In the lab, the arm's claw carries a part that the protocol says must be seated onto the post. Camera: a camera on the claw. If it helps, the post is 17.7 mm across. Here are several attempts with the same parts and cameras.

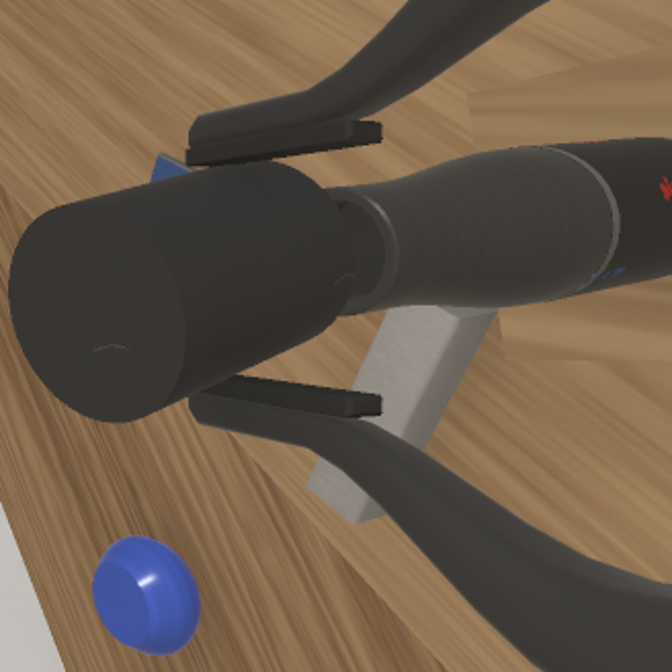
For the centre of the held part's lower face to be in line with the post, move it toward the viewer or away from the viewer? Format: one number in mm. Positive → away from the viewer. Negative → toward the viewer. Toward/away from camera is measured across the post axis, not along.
4.4
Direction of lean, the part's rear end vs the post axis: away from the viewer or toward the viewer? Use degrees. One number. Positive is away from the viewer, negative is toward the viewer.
-7

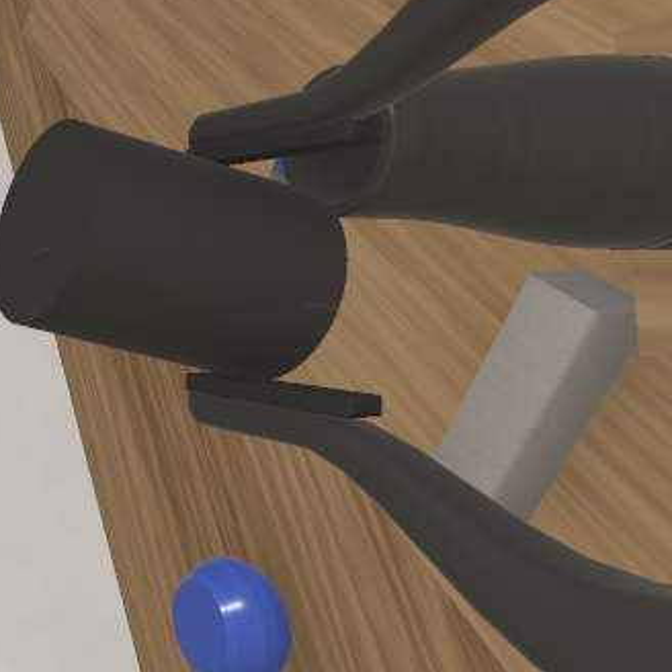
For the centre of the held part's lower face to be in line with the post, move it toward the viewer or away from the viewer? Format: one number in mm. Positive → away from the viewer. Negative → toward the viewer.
-3.3
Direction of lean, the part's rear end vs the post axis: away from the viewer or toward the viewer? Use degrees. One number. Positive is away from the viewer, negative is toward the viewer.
1

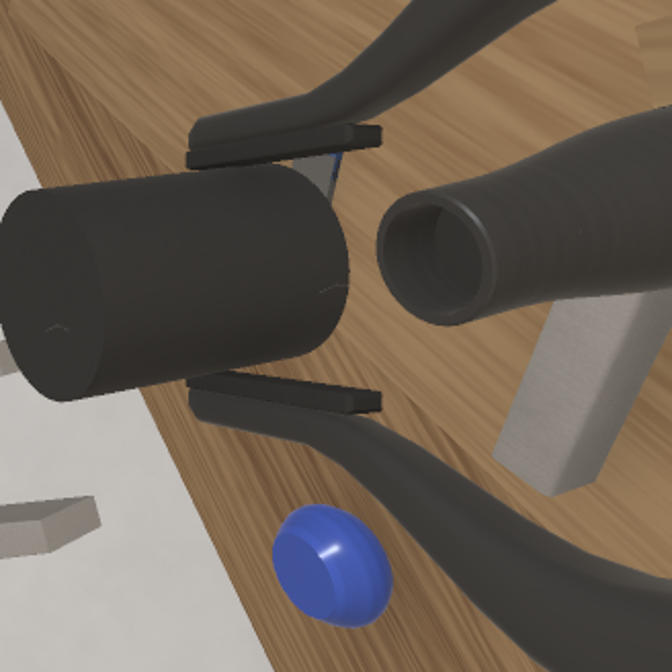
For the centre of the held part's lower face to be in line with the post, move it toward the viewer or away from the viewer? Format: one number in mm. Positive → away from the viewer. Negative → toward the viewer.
1.5
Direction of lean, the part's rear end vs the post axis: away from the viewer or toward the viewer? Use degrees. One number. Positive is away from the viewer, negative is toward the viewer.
-4

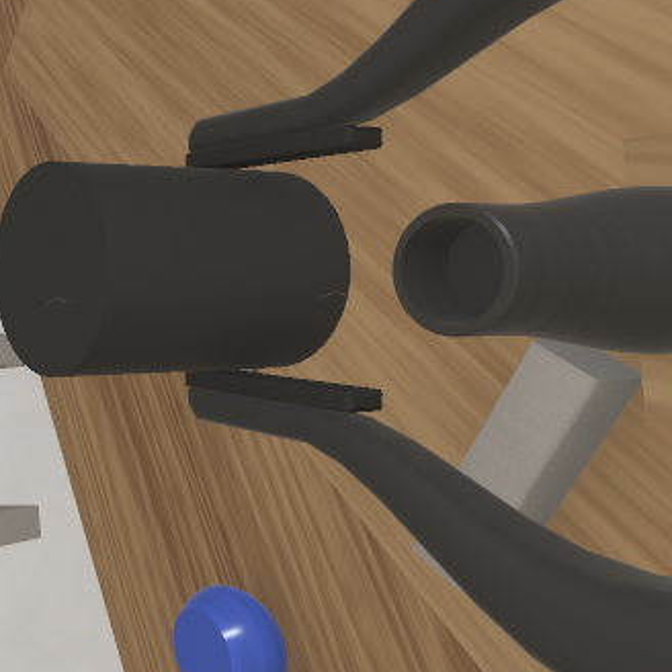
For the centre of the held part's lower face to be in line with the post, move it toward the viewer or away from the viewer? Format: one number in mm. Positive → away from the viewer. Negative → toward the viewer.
0.0
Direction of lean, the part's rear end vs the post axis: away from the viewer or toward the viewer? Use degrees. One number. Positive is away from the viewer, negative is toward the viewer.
0

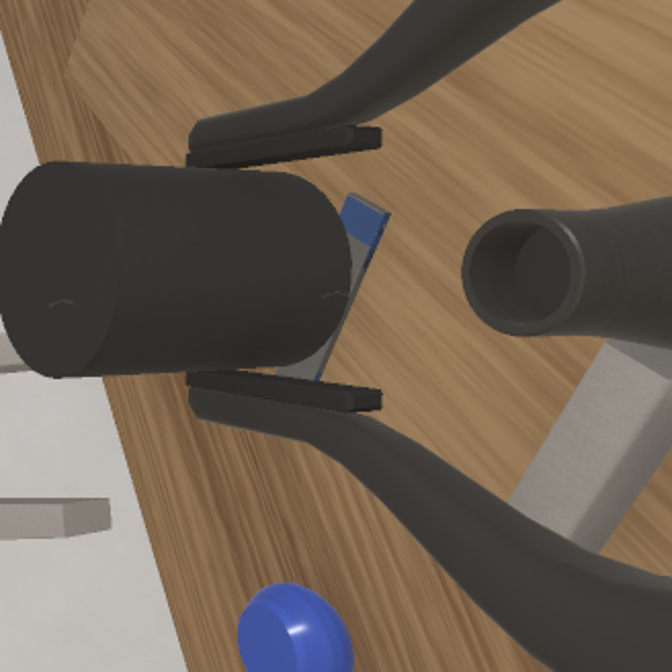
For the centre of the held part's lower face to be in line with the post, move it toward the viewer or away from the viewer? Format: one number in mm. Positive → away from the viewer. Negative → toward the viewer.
3.4
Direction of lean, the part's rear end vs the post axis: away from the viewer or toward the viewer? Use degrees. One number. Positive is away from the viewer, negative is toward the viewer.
-5

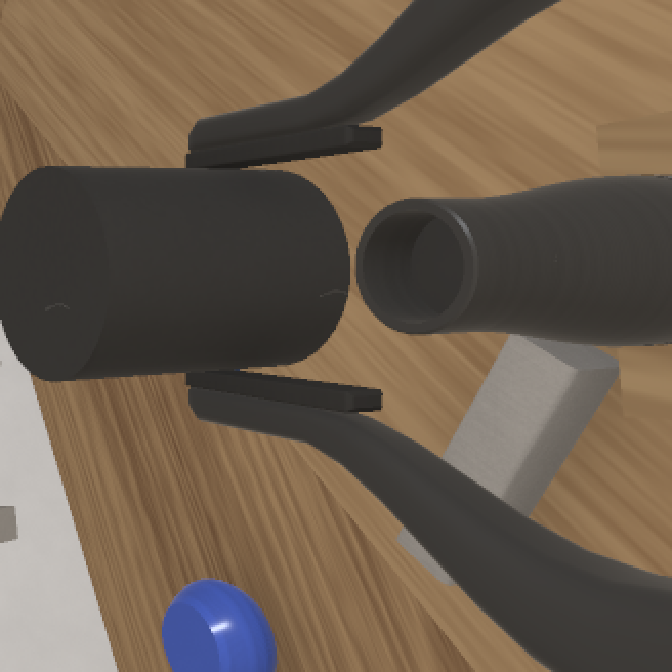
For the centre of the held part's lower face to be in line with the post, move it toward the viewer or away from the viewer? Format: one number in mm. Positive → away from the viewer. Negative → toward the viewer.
0.0
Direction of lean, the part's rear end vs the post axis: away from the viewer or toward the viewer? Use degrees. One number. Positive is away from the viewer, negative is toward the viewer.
0

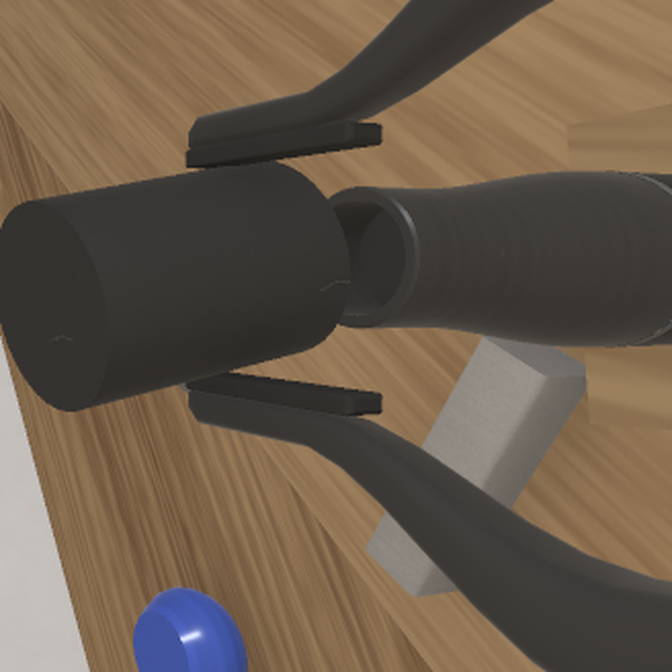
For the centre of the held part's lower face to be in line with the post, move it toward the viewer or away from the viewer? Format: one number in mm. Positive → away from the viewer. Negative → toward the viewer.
-0.4
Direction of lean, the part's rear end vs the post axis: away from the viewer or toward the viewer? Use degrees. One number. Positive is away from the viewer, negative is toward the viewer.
1

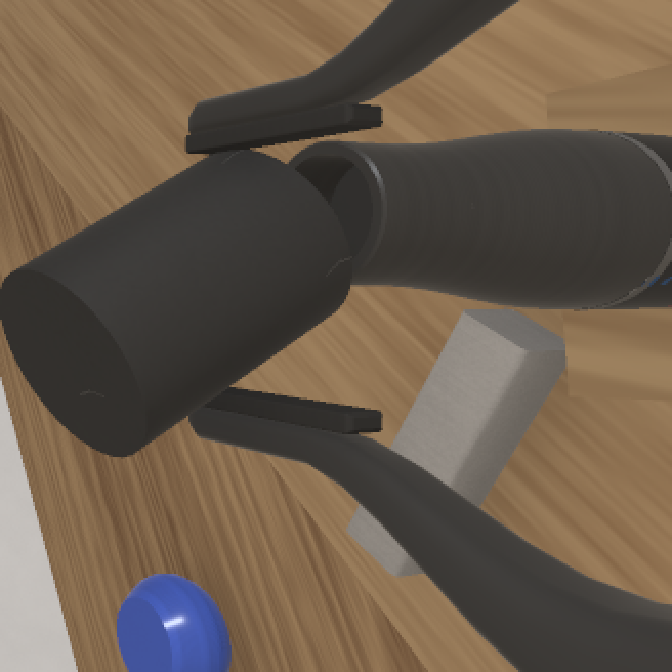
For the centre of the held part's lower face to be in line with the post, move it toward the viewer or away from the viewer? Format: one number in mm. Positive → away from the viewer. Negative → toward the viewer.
-1.3
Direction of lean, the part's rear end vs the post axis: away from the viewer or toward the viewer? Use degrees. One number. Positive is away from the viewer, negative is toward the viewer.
-2
